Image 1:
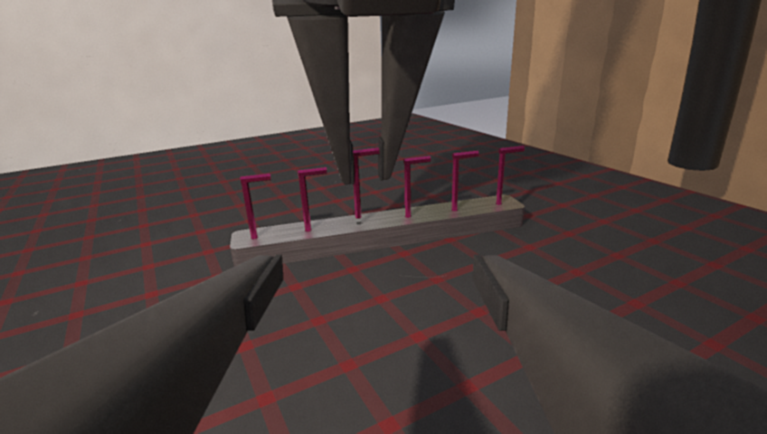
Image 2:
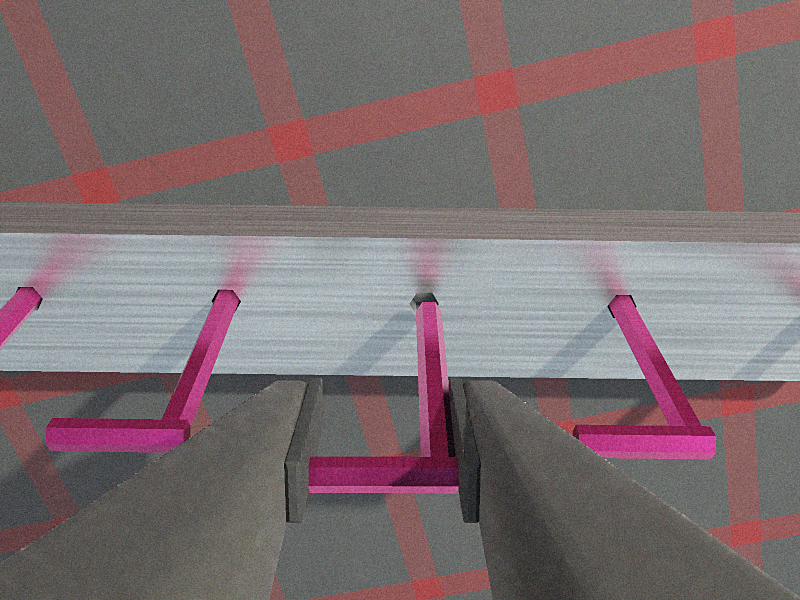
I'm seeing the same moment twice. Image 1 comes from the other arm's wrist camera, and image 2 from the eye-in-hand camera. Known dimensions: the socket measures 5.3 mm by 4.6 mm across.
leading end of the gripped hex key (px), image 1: (358, 217)
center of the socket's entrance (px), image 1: (359, 223)
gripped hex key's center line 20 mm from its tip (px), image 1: (356, 190)
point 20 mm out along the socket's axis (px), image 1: (357, 196)
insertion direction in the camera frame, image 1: [0.04, 0.91, 0.41]
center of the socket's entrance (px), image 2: (424, 303)
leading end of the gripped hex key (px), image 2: (428, 311)
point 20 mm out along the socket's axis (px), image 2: (427, 361)
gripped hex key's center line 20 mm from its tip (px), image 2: (432, 369)
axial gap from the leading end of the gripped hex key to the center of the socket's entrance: 4.5 mm
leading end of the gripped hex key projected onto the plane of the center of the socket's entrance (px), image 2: (427, 299)
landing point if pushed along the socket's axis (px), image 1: (358, 223)
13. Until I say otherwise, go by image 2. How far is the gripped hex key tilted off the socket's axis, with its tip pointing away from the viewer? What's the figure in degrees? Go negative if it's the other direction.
+1
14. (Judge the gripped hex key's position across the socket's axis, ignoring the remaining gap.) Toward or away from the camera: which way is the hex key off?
Toward the camera
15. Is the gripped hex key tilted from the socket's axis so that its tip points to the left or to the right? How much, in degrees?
0 degrees
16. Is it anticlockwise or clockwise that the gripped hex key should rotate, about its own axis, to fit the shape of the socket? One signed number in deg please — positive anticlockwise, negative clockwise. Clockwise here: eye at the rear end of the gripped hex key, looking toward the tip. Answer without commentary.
-1
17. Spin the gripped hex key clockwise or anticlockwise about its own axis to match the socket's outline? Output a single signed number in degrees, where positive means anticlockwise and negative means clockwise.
-1
